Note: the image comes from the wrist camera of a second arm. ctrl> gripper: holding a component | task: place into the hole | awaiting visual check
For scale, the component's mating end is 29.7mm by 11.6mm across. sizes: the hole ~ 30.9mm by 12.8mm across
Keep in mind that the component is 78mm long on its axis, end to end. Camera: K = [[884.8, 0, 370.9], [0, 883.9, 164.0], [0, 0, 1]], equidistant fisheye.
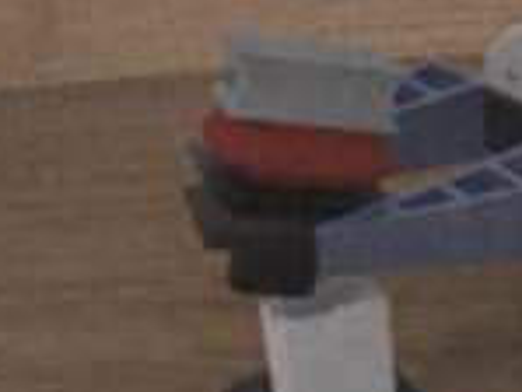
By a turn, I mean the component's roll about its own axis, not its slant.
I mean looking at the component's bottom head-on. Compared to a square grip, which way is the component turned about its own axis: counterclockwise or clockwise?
Counterclockwise

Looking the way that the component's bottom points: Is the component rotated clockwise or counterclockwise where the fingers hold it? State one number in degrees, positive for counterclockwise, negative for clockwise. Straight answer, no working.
-10

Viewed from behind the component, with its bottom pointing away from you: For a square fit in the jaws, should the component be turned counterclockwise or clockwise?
Counterclockwise

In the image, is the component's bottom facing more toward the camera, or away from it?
Away

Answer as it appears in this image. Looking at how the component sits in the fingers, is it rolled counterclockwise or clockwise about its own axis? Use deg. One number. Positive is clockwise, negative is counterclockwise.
+10
